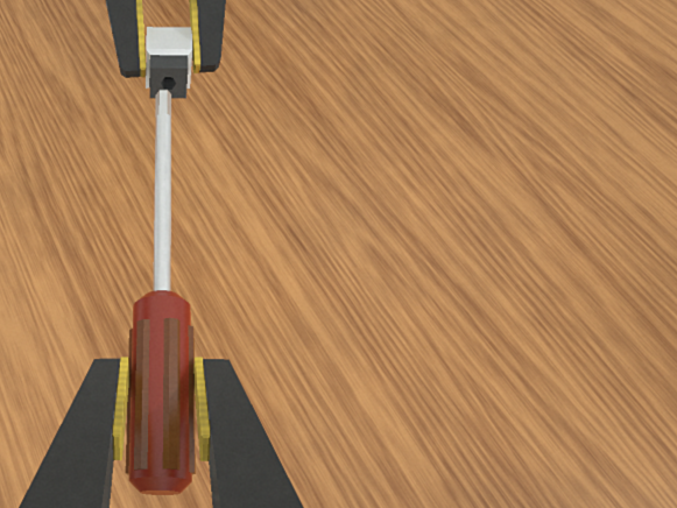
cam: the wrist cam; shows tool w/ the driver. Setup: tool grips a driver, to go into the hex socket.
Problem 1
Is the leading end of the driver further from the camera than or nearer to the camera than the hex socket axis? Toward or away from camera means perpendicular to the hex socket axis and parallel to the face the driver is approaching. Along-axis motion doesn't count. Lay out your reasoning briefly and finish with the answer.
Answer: Tip at (163, 94), hex socket at (168, 83)
Gap along the axis ≈ 15.9 mm
Pushed straight in, it lands at (163, 66)
Its miss has a component of 17.0 px nearer to the camera
Scale that way ≈ 2.59 px/mm
Offset = 17.0 / 2.59 = 6.6 mm
So: nearer
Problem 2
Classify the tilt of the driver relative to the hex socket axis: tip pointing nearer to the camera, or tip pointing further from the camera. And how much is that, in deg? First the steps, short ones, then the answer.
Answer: If it were straight, the driver would be seen about 34° from end-on
It's seen about 49° from end-on
Its rear end leans 49 - 34 = 15° further from the camera, so its tip points nearer to the camera
So: nearer, 15°
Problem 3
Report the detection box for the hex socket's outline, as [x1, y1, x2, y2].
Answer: [161, 77, 176, 89]
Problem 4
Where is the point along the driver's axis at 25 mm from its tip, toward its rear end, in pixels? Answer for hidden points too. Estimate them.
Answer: (163, 157)
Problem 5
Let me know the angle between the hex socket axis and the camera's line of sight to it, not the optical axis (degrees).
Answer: 34°
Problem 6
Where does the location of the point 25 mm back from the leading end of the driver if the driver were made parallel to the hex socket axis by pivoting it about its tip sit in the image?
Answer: (163, 142)
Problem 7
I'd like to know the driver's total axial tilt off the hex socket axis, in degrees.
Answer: 14°
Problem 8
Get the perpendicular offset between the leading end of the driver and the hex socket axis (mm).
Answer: 6.8 mm
